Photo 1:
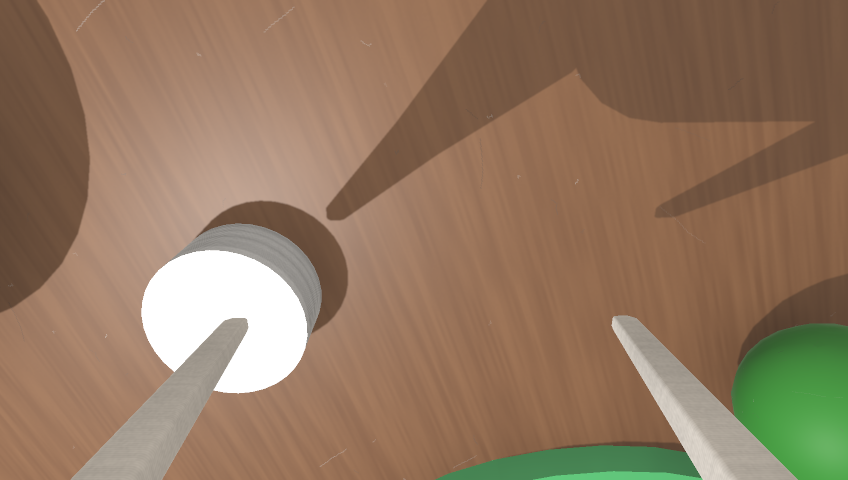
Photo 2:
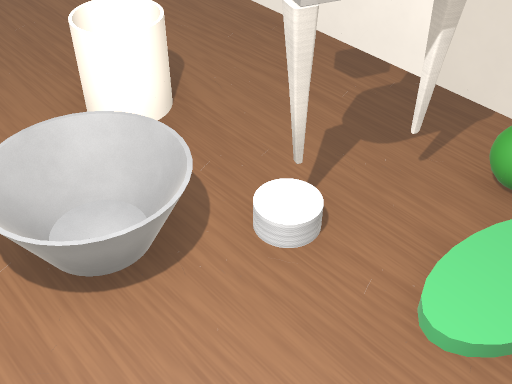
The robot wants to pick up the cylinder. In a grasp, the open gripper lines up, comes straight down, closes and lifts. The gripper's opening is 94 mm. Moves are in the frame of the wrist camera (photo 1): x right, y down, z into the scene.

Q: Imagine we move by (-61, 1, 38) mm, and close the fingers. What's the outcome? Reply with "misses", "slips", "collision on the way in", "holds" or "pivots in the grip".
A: holds

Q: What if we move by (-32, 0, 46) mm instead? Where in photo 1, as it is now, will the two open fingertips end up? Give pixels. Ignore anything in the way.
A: (202, 302) and (471, 300)

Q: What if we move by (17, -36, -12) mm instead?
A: (303, 179) and (705, 176)

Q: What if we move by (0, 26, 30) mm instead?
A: (280, 391) and (577, 390)

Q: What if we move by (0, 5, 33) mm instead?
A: (283, 322) and (574, 320)

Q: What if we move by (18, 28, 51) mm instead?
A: (347, 379) and (610, 378)
